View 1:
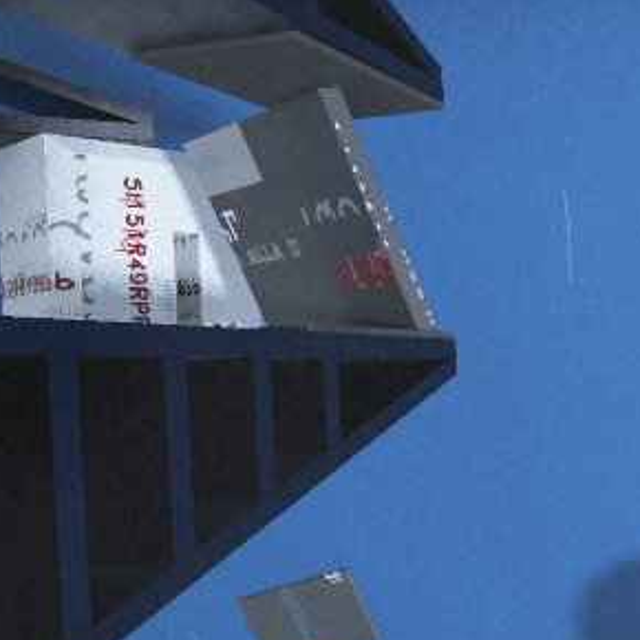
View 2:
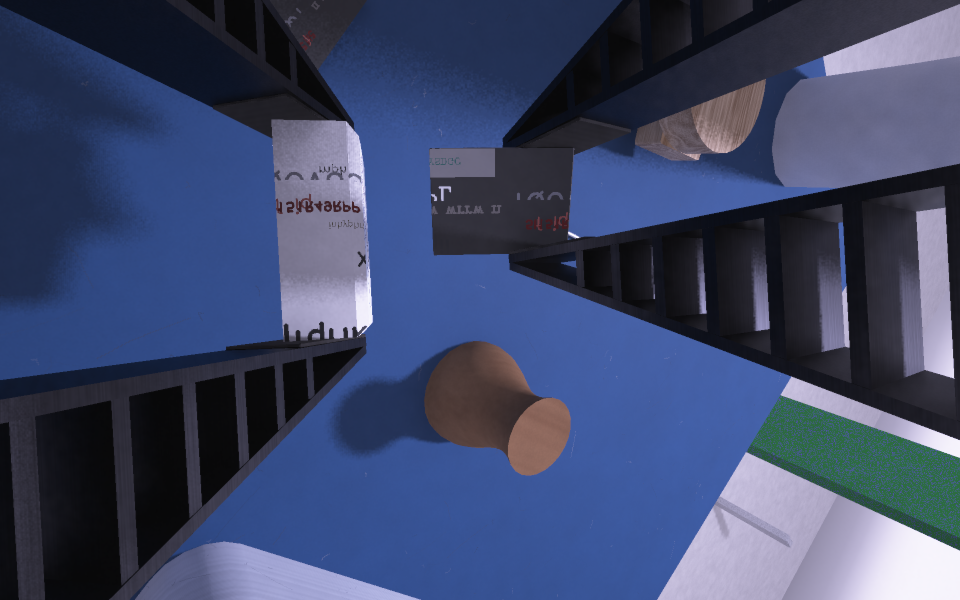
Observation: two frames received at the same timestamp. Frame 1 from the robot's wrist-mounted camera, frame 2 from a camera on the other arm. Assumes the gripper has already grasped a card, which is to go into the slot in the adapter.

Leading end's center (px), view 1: [238, 244]
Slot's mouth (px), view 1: [192, 333]
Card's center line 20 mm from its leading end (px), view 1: [321, 227]
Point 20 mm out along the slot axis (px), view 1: [284, 323]
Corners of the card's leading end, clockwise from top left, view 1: [182, 144], [200, 138], [291, 338], [275, 345]
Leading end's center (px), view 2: [431, 203]
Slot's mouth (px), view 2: [367, 246]
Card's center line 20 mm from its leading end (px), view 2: [518, 202]
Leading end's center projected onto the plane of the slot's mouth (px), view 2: [364, 204]
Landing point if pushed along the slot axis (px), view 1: [172, 258]

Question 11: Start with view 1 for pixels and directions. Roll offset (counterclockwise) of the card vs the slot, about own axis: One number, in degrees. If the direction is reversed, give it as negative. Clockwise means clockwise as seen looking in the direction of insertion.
23

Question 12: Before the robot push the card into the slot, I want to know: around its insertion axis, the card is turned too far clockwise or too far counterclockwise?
Too far counterclockwise

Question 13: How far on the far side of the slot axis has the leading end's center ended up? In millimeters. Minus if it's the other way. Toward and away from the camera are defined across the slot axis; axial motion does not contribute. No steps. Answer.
-0.2

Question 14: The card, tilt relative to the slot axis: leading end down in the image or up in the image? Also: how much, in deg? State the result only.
0°

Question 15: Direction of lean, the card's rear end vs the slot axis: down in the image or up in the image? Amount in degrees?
0°

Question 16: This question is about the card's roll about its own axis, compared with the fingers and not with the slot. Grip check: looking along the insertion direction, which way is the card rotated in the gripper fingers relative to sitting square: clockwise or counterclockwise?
Counterclockwise

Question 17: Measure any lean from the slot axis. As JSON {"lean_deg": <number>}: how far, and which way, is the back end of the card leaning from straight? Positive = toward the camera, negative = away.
{"lean_deg": 8}

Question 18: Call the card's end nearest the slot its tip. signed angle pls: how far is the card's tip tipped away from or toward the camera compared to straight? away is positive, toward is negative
+8°
